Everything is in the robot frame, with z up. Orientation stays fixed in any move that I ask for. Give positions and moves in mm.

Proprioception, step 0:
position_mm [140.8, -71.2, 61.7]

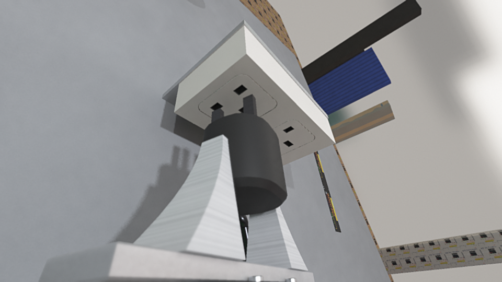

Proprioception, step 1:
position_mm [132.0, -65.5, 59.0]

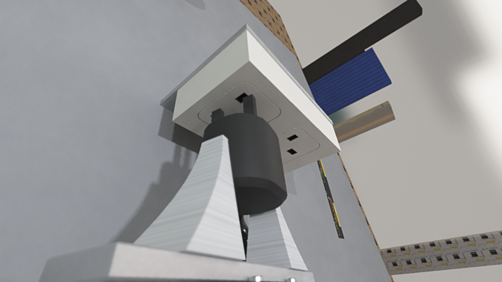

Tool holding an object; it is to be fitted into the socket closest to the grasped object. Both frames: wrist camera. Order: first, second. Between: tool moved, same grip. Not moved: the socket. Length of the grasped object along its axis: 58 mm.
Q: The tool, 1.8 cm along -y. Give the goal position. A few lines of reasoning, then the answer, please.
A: Now at [132.0, -65.5, 59.0]
Move by [0.0, -18.0, 0.0]
x: 132.0 + 0.0 = 132.0
y: -65.5 - 18.0 = -83.5
z: 59.0 + 0.0 = 59.0
So: [132.0, -83.5, 59.0]
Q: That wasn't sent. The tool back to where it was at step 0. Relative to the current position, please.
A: [8.8, -5.7, 2.7]
